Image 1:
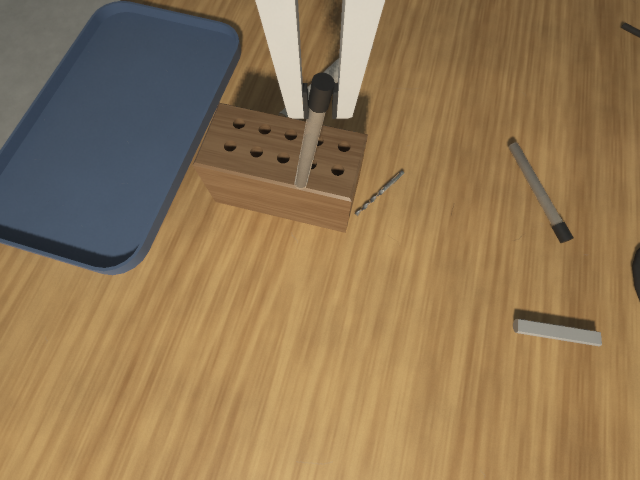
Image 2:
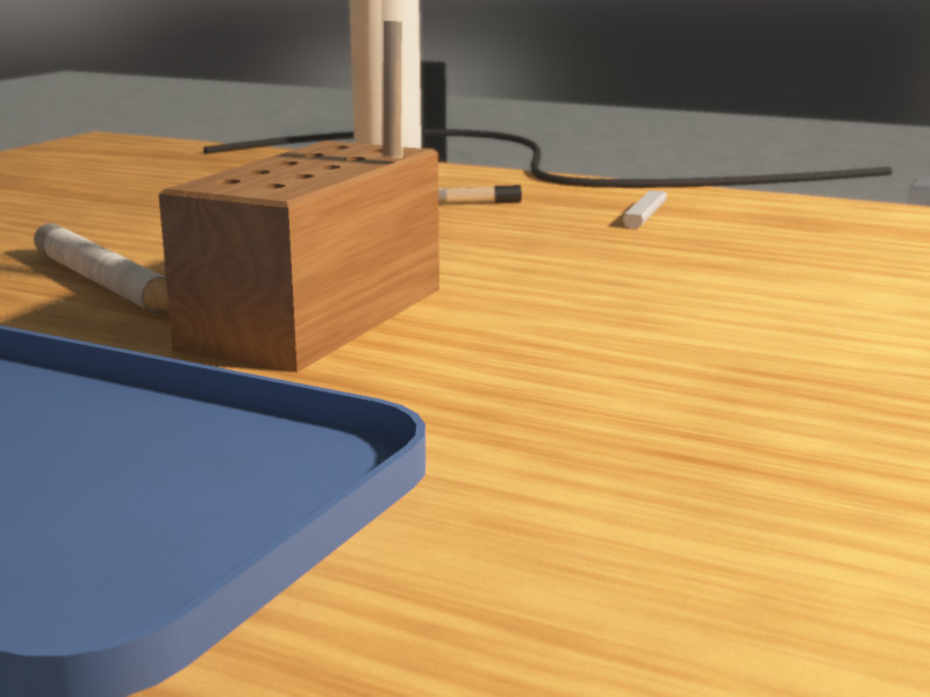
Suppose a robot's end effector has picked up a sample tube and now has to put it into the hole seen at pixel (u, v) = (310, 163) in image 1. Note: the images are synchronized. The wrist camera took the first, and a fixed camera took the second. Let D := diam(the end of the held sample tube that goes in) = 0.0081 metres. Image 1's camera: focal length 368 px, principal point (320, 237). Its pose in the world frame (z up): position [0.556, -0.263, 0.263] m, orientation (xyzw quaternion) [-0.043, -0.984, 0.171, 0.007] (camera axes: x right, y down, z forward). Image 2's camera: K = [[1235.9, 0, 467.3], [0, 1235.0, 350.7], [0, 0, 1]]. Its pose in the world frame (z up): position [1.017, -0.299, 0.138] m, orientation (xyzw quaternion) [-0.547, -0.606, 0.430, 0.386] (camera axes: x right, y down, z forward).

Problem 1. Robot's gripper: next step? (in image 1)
Tilt the sample tube's rear end 9° left, pivoting on its bottom. Shift the sample tube 7.5 mm right and 15.9 mm to the far side. Then slide it straight in.

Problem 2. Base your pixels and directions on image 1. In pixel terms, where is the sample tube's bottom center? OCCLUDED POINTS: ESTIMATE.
(300, 184)

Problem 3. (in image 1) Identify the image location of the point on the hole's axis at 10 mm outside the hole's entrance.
(309, 155)

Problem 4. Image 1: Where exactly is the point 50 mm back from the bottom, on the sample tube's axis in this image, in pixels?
(310, 138)

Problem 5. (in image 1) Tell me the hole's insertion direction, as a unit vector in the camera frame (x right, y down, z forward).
[0.00, 0.34, 0.94]

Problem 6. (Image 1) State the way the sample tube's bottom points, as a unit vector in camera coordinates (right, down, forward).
[-0.16, 0.34, 0.93]

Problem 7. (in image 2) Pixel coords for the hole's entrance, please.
(354, 158)

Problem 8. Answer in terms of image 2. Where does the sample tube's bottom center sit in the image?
(391, 157)

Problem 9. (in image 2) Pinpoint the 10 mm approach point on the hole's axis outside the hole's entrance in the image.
(353, 132)

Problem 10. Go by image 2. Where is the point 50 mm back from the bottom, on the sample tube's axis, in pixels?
(392, 21)

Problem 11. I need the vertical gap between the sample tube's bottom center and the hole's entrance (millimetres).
2.0 mm

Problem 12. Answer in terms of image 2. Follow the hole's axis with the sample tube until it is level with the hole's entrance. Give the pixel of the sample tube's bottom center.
(392, 163)

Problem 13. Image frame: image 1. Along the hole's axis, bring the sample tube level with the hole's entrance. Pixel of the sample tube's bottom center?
(300, 185)
